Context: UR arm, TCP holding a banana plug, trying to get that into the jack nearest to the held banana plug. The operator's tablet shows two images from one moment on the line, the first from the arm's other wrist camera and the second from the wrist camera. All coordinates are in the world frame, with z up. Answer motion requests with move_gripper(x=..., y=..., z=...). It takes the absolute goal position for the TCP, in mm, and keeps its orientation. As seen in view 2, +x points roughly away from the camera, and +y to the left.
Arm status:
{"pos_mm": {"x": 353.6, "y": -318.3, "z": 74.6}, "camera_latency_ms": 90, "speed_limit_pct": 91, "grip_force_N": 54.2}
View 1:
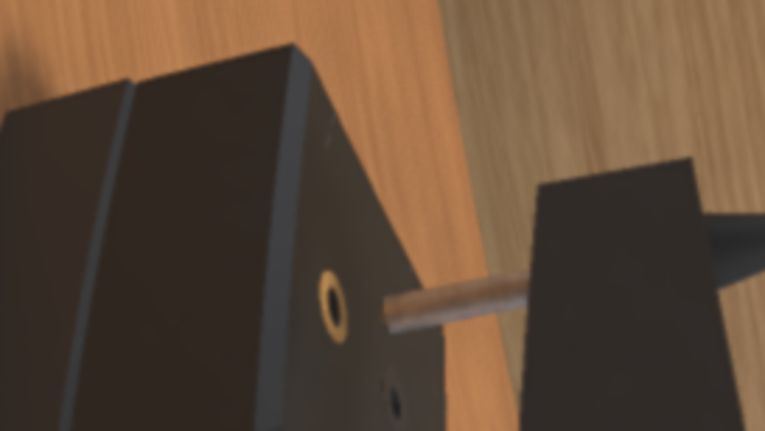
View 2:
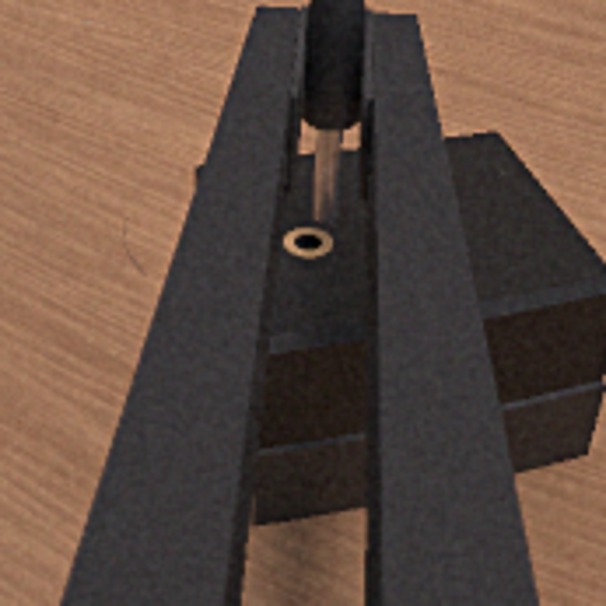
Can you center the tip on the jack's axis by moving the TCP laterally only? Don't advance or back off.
move_gripper(x=353.9, y=-316.0, z=74.6)
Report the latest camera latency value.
90 ms
